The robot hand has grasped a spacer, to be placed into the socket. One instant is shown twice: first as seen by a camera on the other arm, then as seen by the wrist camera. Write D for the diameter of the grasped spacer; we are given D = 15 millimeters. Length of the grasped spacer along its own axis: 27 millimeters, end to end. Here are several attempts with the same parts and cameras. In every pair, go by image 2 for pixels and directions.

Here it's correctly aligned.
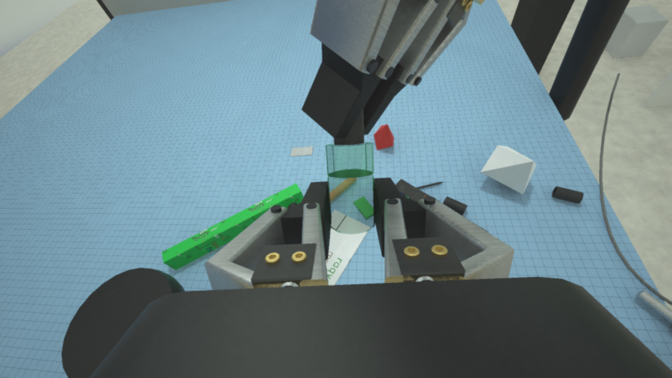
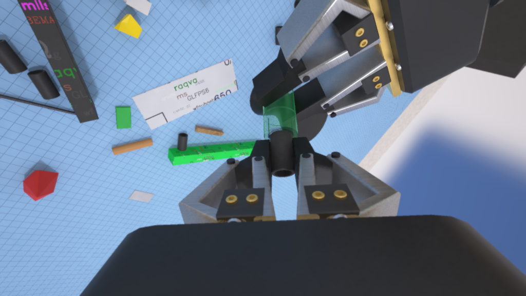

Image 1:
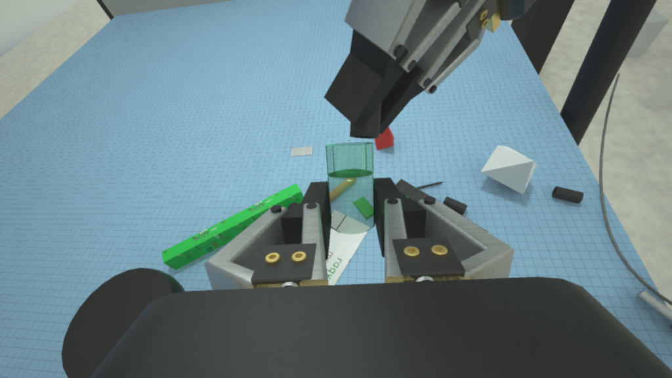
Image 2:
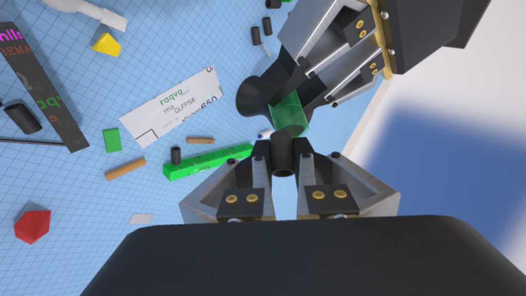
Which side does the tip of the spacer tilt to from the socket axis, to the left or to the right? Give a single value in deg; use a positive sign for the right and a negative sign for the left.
10

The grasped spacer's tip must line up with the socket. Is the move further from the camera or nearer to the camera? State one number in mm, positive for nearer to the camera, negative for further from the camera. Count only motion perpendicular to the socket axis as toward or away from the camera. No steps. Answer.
-5.0

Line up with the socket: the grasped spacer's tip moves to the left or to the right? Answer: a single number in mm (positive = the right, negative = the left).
8.8
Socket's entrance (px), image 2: [293, 132]

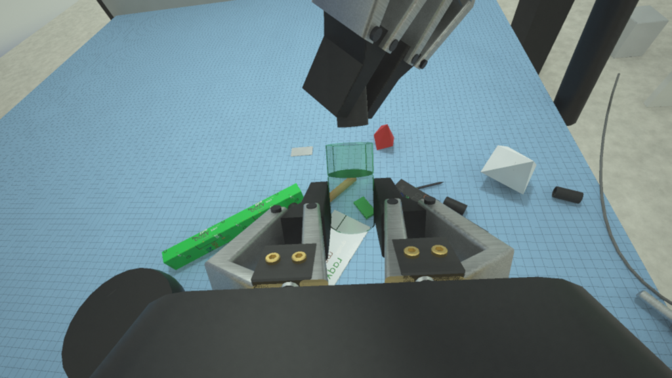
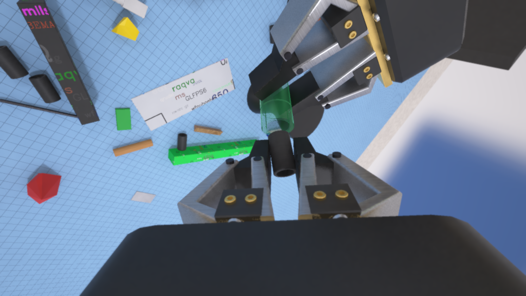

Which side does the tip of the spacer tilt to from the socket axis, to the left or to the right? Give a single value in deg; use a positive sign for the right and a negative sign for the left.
-4

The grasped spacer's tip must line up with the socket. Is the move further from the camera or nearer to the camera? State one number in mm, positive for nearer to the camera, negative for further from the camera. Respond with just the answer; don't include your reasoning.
-2.5

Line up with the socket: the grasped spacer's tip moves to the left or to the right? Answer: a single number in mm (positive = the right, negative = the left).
0.1
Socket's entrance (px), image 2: [277, 127]
